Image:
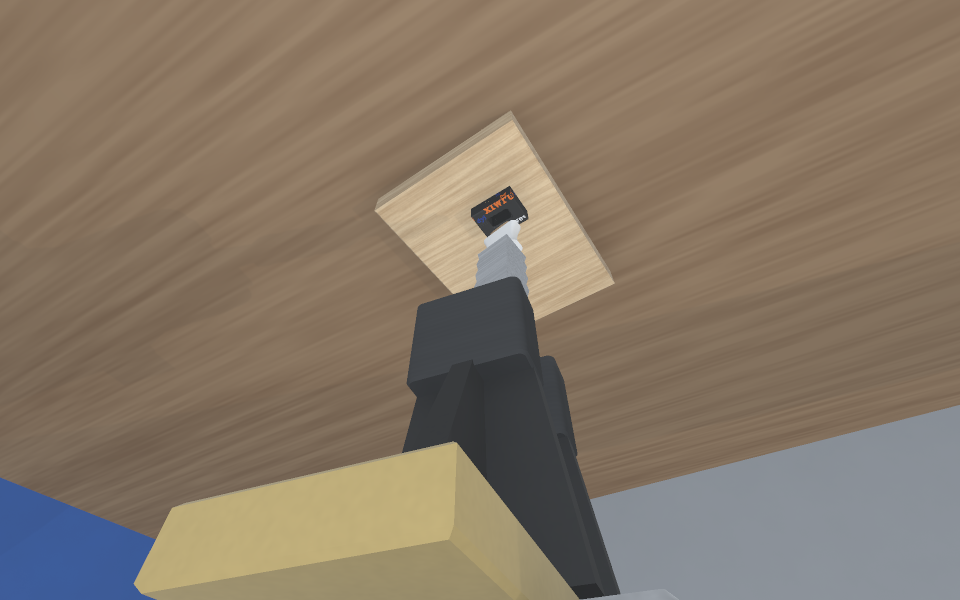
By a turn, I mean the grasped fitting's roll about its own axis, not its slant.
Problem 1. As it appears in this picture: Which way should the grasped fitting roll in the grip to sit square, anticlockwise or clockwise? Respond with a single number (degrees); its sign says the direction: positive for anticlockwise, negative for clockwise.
-17.5
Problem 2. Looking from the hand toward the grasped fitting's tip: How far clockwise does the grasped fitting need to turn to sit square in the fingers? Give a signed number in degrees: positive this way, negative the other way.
+17.5
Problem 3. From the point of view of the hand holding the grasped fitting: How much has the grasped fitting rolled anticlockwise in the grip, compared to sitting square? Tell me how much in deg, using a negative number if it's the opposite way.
+17.5
